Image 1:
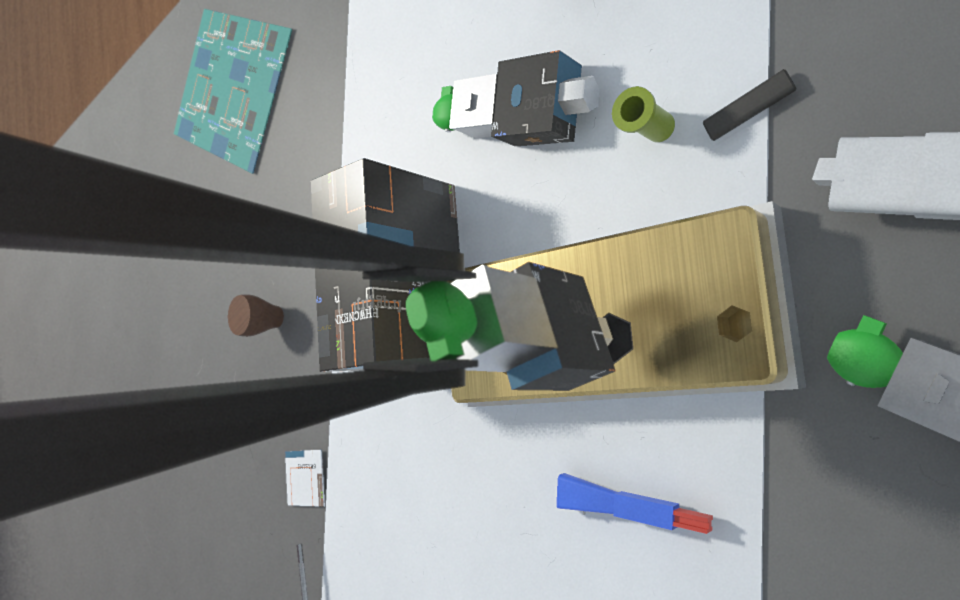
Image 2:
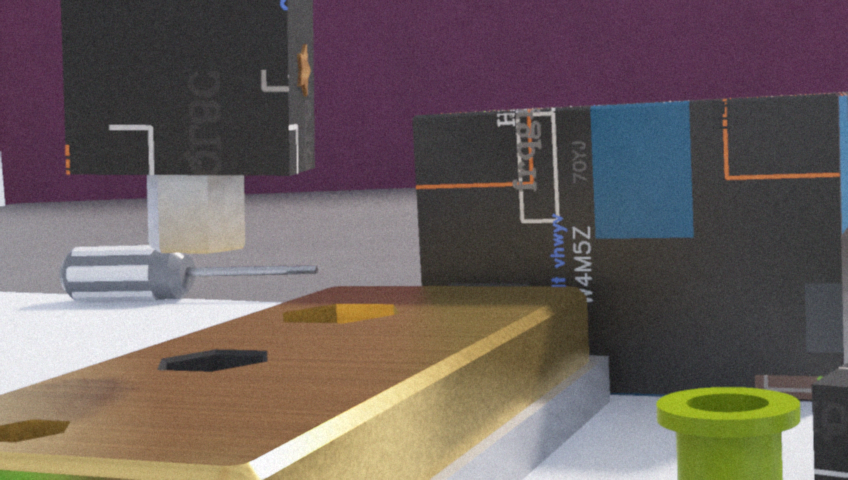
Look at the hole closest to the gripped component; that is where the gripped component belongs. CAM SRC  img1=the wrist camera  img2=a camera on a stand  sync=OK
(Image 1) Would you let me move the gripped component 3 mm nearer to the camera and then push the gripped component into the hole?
No. That move goes the wrong way. Tilt the gripped component's tail end 3° toward the bottom of the picture, pivoting on its tip. Turn it 16° clockwise, as seen from its tail end. Shift the gripped component 3 mm further from the camera. Then slide it straight in.
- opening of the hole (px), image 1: [611, 338]
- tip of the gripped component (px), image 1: [593, 336]
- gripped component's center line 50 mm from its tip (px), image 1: [503, 323]
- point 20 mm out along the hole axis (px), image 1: [583, 337]
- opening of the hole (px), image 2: [213, 360]
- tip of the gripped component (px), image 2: [196, 248]
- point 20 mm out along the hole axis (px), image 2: [204, 229]
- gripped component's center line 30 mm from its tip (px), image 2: [192, 44]
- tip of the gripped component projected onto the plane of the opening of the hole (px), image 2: [205, 363]
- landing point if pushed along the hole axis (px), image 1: [618, 336]
